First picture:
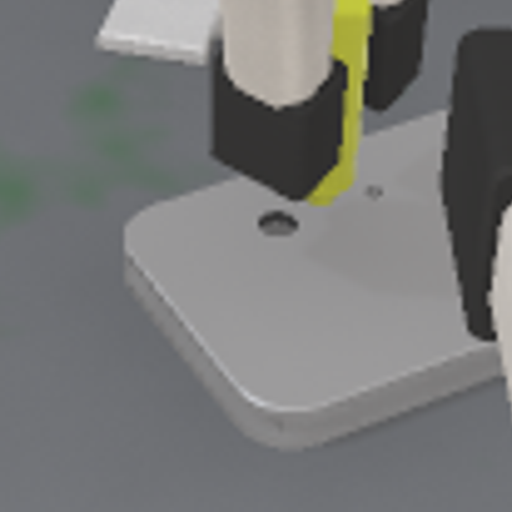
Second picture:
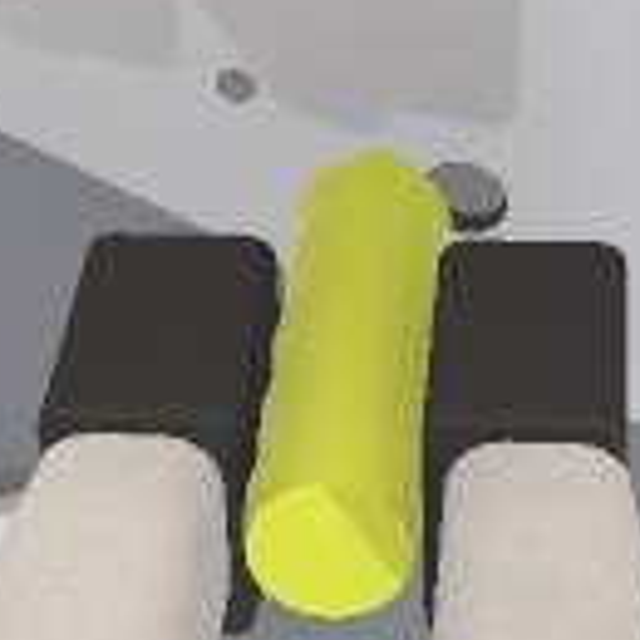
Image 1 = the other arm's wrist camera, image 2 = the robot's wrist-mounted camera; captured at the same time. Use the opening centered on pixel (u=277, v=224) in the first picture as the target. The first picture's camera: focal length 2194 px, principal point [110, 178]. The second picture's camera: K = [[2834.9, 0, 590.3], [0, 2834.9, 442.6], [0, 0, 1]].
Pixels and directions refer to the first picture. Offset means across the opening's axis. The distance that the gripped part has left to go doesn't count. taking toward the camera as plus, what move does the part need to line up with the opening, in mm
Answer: +1 mm
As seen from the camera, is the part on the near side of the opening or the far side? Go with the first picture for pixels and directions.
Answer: far
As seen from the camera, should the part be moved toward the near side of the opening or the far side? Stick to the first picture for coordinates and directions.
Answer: near
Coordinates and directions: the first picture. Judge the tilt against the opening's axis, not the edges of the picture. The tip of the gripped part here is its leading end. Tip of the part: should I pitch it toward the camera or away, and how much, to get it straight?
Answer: Toward, 11°
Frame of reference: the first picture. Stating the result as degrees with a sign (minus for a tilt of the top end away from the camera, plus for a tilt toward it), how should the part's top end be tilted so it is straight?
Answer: -11°
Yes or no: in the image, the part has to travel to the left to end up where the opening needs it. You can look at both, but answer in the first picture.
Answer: Yes
